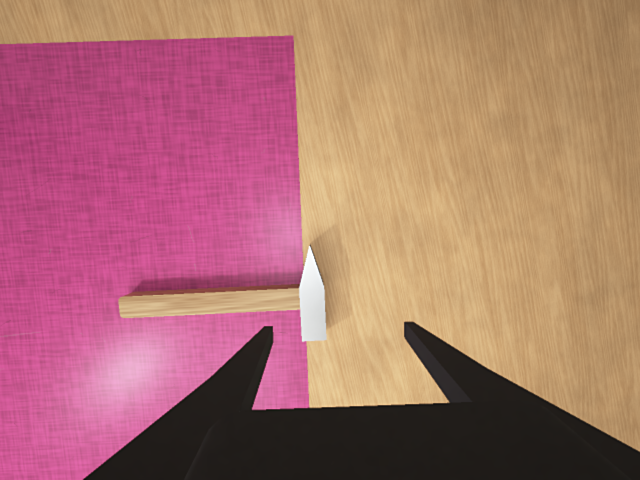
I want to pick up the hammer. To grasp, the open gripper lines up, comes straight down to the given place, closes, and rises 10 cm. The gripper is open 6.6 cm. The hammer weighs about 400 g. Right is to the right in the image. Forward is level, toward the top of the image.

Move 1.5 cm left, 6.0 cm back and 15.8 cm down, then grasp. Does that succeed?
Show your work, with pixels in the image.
Open fingertips: [281, 327] and [343, 325]
Their height above the table: 0.9 cm
Way in: clear.
The fingers overlap it by 1.6 cm from their tips.
Width at the pads: 2.4 cm
Once gripped, the pads press on it head-on.
Weight: about 400 g
Center of mass: [301, 299], 3.3 cm horizontally from the middle of where it's gripped
The pads can hold that.
Answer: Yes
